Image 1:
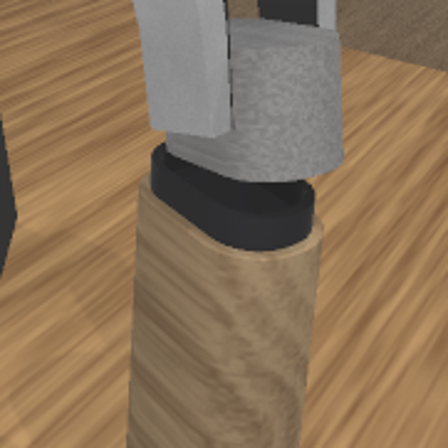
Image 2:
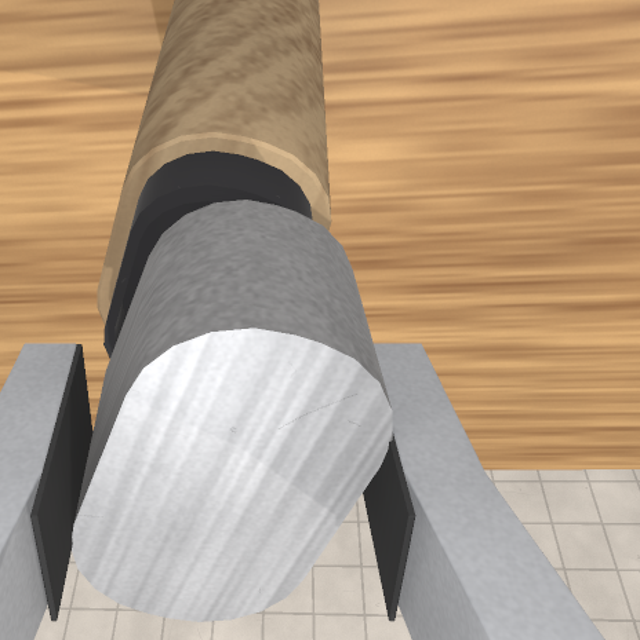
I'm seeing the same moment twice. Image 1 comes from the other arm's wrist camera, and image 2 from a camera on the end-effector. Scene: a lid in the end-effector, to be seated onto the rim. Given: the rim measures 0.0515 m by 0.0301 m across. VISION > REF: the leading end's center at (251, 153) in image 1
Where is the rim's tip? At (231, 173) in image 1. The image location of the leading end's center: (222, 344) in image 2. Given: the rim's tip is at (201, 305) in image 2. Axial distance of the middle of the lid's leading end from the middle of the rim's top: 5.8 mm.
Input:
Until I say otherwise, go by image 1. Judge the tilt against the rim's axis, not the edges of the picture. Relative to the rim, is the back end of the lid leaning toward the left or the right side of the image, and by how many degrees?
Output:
Toward the left side, 7 degrees

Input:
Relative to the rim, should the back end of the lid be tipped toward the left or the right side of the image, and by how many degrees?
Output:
Toward the right side, 7 degrees

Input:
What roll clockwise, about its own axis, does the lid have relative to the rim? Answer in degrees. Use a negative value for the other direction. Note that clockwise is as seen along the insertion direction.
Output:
4

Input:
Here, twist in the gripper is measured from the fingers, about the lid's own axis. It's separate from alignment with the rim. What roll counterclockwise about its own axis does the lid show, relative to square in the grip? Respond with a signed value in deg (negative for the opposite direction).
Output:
-21

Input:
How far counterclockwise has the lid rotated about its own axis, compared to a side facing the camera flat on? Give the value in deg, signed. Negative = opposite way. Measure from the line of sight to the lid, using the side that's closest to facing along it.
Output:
35

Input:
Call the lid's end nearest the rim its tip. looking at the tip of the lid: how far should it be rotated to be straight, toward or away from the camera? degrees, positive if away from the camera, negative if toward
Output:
+9°

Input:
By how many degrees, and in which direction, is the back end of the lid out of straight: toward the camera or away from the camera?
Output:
9°, away from the camera

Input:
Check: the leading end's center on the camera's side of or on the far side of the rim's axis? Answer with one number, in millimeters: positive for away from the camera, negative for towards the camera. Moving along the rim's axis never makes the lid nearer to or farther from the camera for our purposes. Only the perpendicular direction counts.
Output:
1.5

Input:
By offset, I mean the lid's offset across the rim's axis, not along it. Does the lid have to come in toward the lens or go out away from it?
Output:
in
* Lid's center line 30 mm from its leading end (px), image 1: (246, 44)
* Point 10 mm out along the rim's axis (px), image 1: (234, 139)
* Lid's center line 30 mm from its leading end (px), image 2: (222, 477)
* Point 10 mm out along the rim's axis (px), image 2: (196, 348)
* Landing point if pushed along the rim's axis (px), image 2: (225, 320)
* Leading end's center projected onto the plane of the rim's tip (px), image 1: (250, 172)

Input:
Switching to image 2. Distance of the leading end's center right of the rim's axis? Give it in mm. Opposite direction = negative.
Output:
4.3

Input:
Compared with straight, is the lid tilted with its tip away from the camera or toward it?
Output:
It's tilted with its tip away from the camera.

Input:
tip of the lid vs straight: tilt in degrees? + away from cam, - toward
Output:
+11°

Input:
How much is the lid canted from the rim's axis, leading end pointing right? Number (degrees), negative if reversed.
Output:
-3

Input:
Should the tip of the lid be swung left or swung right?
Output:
It should be swung right.
